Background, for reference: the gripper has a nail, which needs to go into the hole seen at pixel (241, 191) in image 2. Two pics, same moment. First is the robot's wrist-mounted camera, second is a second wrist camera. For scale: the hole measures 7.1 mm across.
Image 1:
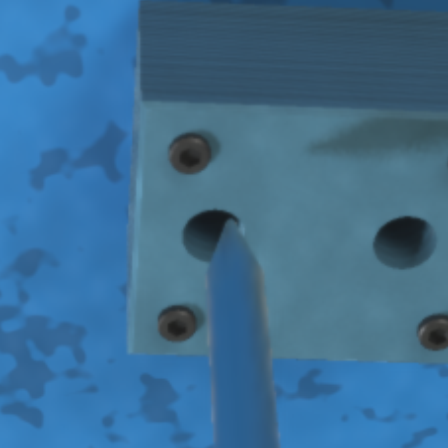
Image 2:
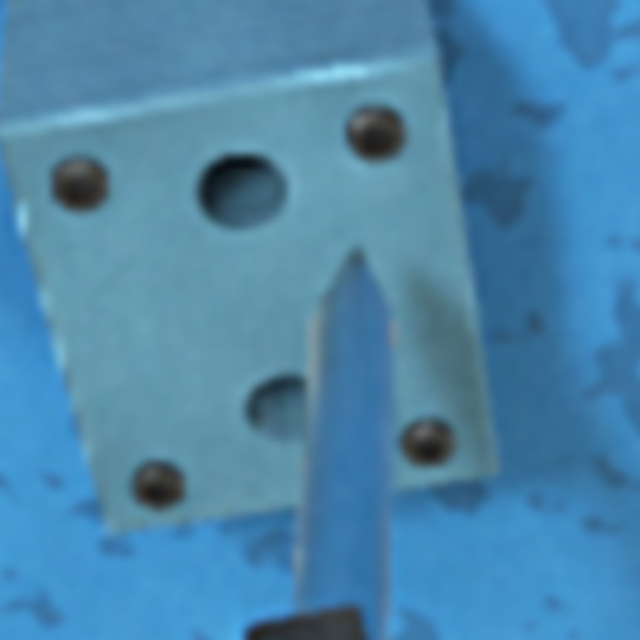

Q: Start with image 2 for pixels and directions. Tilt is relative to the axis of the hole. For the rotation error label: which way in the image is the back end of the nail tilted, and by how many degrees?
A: Left, 5.7°
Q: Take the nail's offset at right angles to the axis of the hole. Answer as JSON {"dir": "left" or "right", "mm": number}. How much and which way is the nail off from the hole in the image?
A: {"dir": "right", "mm": 8}
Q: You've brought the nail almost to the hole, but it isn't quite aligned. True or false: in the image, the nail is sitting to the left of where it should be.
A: False
